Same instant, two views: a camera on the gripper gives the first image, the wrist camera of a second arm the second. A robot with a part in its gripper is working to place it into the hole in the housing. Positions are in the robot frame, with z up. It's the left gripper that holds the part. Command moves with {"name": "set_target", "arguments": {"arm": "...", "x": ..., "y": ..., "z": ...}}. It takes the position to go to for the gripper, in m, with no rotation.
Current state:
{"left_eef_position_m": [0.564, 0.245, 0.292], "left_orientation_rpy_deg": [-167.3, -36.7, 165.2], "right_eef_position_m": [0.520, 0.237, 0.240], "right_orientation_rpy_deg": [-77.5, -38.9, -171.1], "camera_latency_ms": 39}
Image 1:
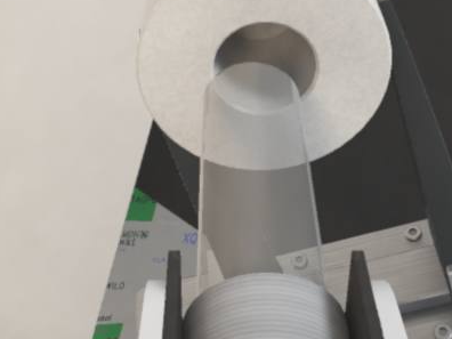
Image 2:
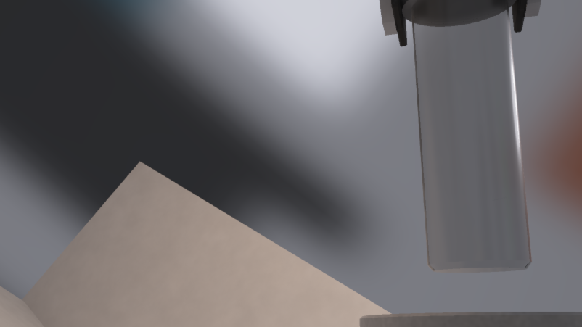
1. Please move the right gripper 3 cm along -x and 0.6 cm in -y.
{"name": "set_target", "arguments": {"arm": "right", "x": 0.490, "y": 0.231, "z": 0.240}}
